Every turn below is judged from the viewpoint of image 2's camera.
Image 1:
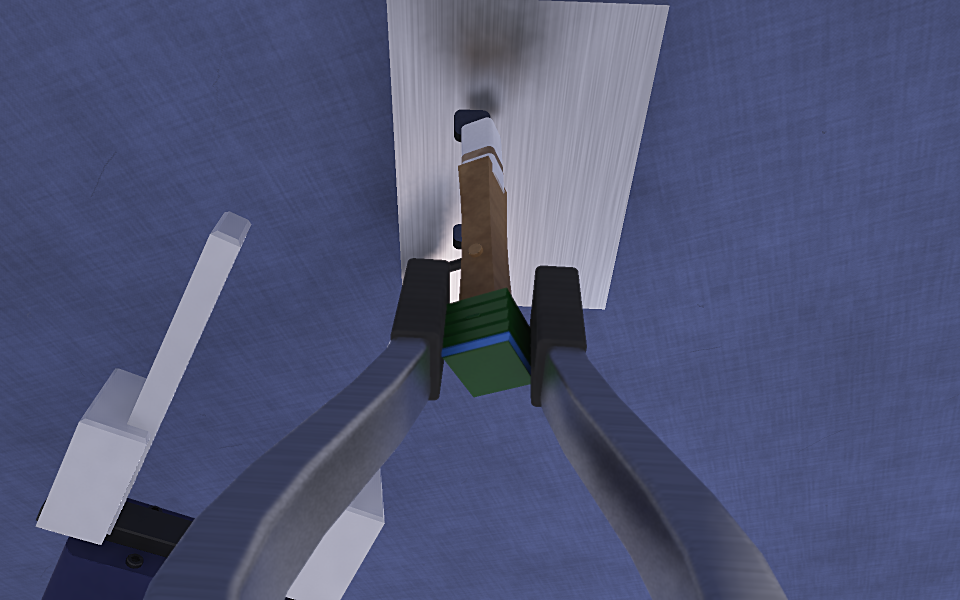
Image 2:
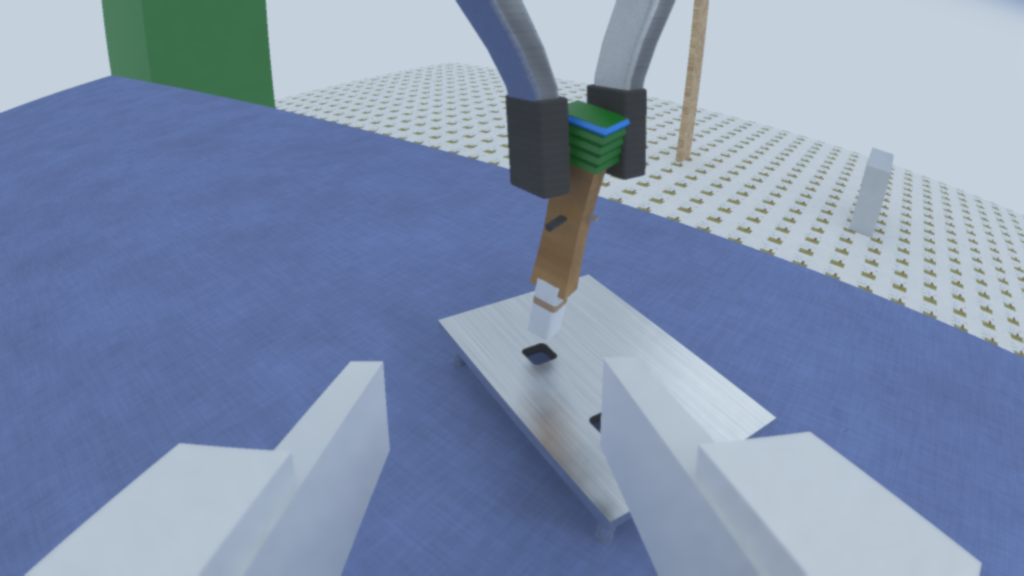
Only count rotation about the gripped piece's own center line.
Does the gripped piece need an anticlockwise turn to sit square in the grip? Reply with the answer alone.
No
